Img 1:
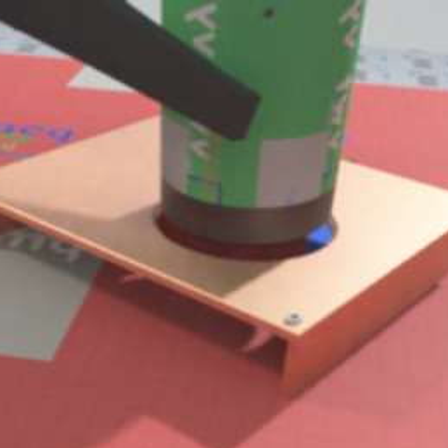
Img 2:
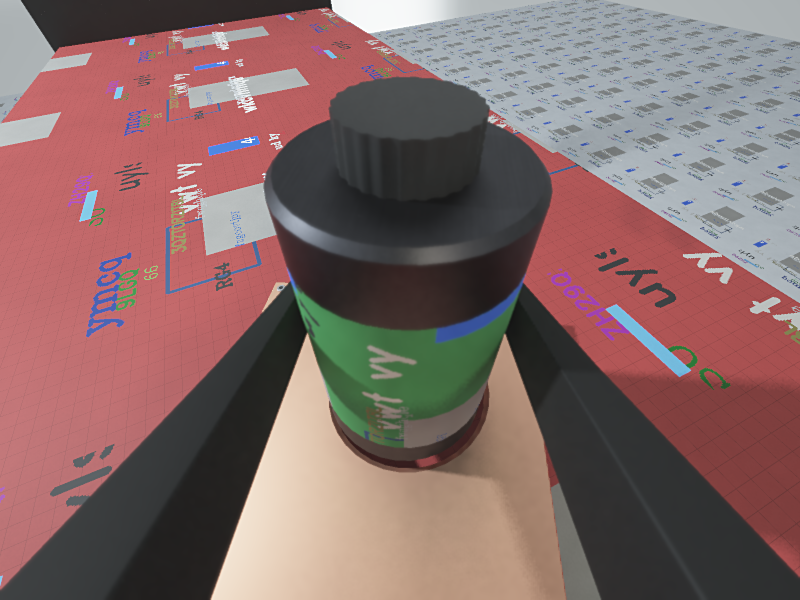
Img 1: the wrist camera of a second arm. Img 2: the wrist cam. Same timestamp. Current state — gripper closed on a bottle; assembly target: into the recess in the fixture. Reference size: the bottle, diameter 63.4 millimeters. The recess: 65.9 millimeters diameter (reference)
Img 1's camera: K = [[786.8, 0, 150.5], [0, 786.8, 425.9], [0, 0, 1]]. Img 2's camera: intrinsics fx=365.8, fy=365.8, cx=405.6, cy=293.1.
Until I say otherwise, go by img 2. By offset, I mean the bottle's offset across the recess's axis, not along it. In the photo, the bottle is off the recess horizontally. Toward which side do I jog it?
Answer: The right side
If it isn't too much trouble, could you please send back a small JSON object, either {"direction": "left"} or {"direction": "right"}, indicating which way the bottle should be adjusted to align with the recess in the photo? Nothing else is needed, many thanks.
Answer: {"direction": "right"}
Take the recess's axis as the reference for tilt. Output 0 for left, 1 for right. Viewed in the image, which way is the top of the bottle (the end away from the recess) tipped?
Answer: 1
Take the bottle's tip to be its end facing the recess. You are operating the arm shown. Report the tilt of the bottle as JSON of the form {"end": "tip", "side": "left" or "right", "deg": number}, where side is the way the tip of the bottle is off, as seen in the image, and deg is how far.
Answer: {"end": "tip", "side": "left", "deg": 3}
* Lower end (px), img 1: x=245, y=207
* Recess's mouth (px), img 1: x=244, y=219
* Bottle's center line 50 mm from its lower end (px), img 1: x=256, y=66
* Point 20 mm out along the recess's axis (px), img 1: x=250, y=166
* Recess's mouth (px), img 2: x=408, y=387
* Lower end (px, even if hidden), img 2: x=404, y=385
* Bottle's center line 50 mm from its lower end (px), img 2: x=406, y=311
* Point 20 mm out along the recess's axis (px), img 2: x=406, y=363
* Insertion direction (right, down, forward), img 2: [0.05, 0.67, 0.74]
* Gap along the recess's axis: 0.004 m
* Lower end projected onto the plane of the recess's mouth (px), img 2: x=405, y=389
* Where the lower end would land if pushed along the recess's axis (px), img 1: x=244, y=217
